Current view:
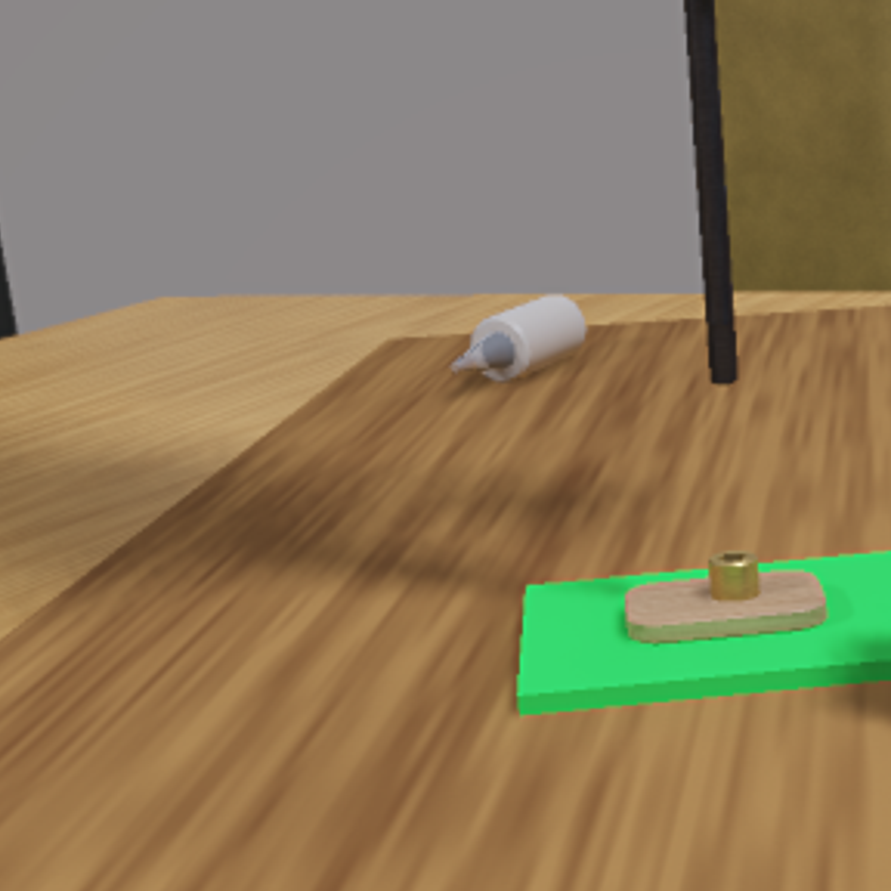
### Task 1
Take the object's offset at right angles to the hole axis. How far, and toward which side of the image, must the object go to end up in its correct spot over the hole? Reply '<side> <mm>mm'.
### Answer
left 0.9mm
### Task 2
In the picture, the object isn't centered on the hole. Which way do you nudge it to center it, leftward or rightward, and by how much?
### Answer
Leftward, 0.9 mm
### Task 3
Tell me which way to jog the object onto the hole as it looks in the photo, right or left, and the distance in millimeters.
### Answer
Left, 0.9 millimeters
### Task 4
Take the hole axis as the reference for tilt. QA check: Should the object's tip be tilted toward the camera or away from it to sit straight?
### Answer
The tip should be tilted 4° toward the camera.
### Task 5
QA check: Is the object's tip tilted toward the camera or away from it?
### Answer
The tip is tilted 4° away from the camera.
